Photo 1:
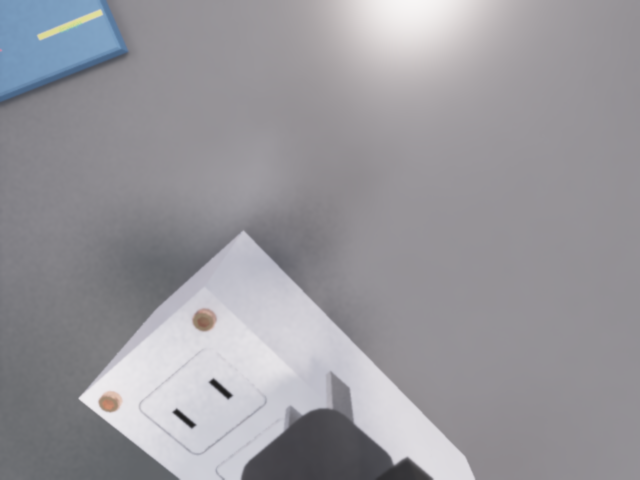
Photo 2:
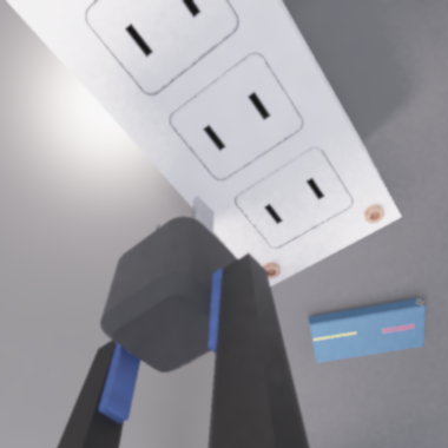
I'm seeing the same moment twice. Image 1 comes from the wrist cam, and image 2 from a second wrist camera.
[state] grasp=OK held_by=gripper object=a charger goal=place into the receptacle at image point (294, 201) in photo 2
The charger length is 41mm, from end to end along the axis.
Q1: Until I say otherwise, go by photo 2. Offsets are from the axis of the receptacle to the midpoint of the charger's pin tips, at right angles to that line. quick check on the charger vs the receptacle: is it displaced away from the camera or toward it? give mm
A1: away from the camera, 1 mm

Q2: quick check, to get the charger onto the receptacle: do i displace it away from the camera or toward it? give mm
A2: toward the camera, 1 mm

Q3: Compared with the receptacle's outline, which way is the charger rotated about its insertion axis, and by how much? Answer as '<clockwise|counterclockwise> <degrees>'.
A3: counterclockwise 3

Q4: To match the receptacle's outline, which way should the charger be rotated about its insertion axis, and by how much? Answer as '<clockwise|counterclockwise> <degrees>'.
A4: clockwise 3

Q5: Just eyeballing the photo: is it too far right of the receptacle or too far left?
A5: It's too far left.
